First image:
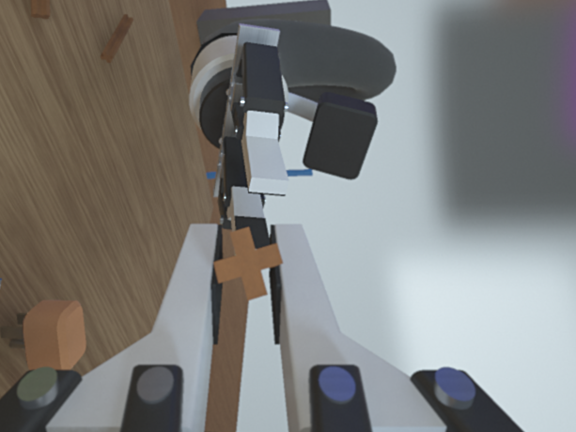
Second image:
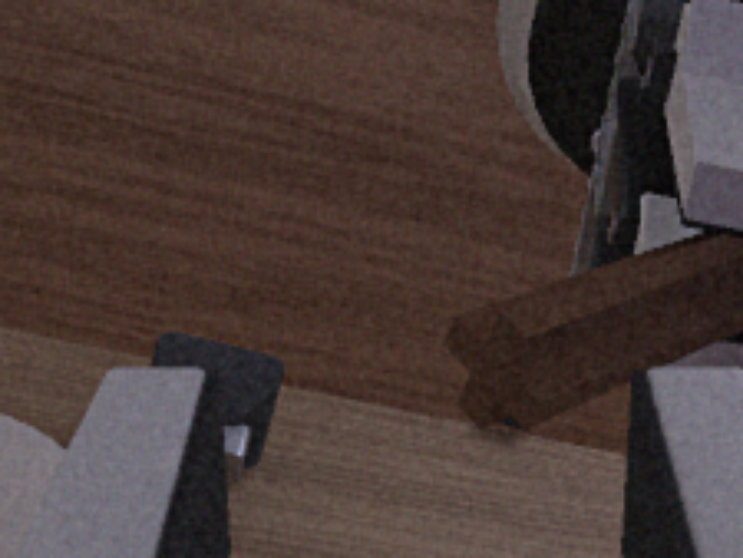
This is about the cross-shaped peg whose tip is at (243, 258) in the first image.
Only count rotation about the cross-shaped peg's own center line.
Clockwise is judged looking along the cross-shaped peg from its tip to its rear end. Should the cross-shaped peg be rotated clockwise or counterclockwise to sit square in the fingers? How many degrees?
counterclockwise, 16 deg
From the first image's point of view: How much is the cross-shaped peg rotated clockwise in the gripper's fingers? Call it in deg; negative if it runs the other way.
-16
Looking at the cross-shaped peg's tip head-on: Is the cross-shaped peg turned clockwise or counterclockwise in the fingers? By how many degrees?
clockwise, 16 deg
